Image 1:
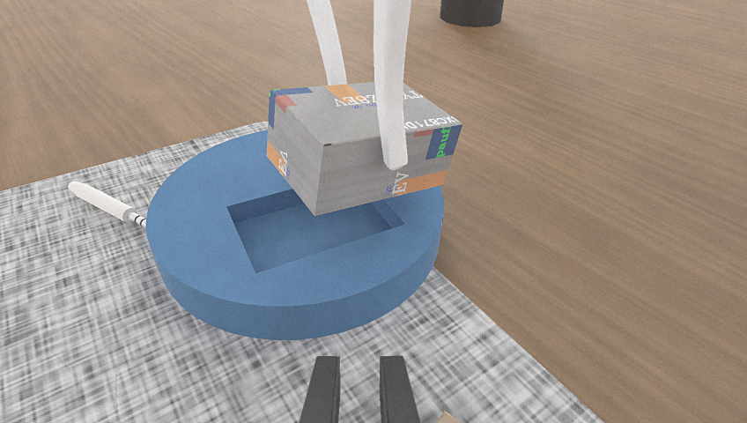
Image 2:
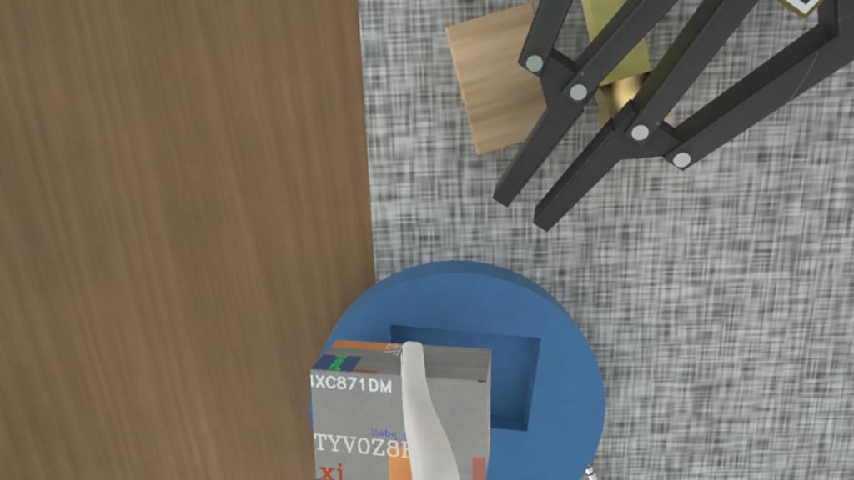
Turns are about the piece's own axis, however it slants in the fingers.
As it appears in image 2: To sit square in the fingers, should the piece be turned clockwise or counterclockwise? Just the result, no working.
clockwise
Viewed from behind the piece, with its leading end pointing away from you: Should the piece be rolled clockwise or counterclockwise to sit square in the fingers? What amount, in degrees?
clockwise, 11.3 deg
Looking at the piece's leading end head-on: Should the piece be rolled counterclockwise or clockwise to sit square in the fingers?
counterclockwise
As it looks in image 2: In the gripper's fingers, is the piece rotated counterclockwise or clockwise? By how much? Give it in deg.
counterclockwise, 11.3 deg
